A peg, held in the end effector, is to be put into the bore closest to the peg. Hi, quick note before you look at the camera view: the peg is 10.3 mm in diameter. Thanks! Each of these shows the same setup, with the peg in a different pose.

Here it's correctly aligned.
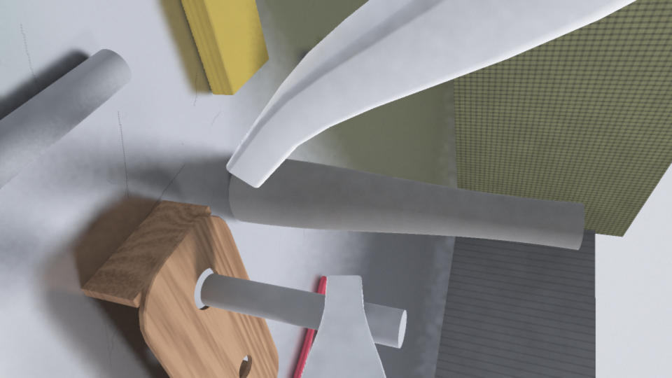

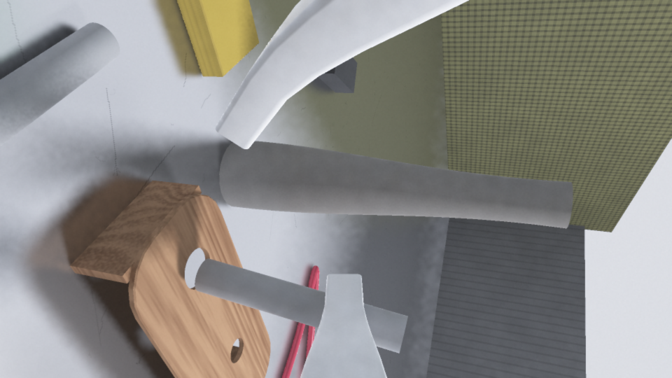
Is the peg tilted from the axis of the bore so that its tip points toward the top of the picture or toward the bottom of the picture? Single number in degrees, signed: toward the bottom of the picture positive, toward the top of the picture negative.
-5.8

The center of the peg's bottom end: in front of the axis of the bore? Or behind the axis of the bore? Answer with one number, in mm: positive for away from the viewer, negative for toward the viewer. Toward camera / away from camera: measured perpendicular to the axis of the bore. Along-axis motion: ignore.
-4.1

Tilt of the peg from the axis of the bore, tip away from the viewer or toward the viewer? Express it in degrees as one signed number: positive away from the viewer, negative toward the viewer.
-8.5

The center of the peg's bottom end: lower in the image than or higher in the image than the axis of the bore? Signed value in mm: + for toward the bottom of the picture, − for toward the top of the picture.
1.6
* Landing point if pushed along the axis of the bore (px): (189, 272)
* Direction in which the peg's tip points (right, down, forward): [-0.95, -0.23, 0.20]

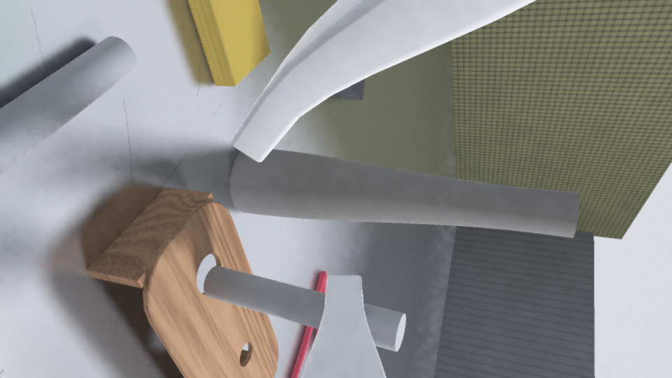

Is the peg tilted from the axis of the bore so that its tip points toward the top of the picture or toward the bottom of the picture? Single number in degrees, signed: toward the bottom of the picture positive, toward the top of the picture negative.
-3.4

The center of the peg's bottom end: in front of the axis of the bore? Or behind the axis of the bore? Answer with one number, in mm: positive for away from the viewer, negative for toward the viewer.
-0.4

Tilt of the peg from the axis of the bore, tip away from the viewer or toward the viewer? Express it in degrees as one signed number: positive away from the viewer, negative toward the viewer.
1.5

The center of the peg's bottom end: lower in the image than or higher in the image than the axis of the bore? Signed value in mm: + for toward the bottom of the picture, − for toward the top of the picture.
2.1
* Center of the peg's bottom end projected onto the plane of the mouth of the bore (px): (207, 280)
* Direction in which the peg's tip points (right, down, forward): [-0.92, -0.15, 0.37]

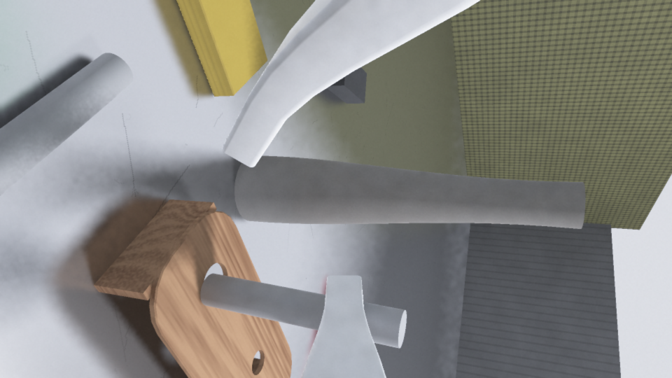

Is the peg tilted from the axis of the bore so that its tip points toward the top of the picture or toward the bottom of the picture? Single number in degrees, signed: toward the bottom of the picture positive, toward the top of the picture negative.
-2.6

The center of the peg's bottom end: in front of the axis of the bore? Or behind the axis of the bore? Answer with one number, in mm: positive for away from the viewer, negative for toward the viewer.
-3.4

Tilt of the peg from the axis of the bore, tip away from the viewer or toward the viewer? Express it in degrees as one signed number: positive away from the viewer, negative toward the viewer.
-2.2

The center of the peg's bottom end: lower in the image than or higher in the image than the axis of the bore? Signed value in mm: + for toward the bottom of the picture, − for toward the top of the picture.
2.2
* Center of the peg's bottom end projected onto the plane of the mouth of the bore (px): (208, 289)
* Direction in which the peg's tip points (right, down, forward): [-0.94, -0.10, 0.34]

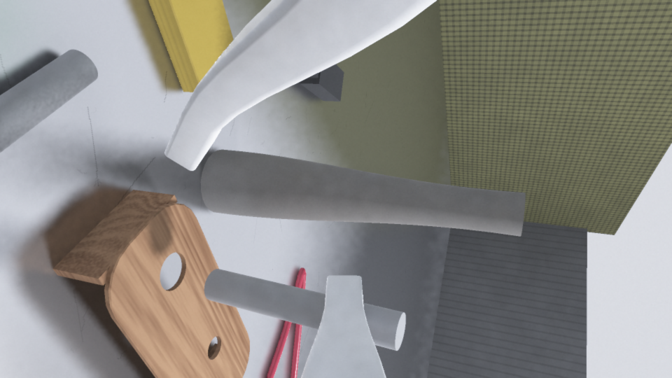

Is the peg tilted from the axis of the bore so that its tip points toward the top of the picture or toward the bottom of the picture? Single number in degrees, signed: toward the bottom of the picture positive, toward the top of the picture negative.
-2.3

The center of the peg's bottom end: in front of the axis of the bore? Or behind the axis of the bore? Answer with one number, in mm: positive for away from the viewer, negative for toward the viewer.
-3.1

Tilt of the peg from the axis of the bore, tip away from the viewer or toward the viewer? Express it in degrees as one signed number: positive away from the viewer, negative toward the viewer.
2.6

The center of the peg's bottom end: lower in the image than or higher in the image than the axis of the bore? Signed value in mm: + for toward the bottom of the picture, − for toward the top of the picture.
1.5
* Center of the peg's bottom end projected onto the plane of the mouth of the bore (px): (166, 274)
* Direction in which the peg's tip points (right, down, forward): [-0.91, -0.12, 0.39]

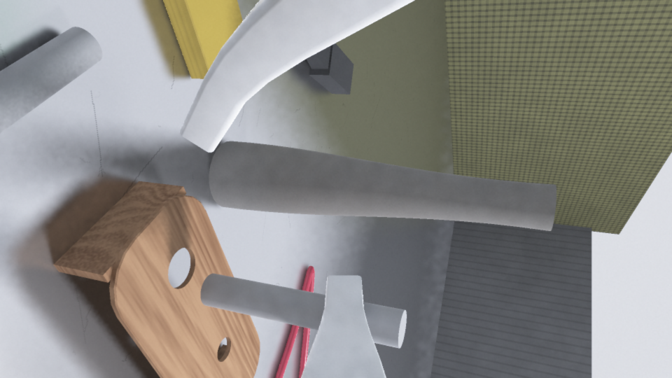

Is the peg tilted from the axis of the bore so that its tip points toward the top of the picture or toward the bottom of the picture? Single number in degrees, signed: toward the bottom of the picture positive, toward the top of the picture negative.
0.0

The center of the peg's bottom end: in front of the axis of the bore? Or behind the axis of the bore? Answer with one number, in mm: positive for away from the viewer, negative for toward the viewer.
2.9

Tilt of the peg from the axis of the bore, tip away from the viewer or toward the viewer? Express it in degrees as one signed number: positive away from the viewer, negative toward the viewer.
0.0

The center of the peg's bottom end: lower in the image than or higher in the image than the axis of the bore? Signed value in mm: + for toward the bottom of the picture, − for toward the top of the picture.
4.8
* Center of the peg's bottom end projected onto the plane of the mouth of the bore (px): (183, 283)
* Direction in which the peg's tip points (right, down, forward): [-0.94, -0.10, 0.34]
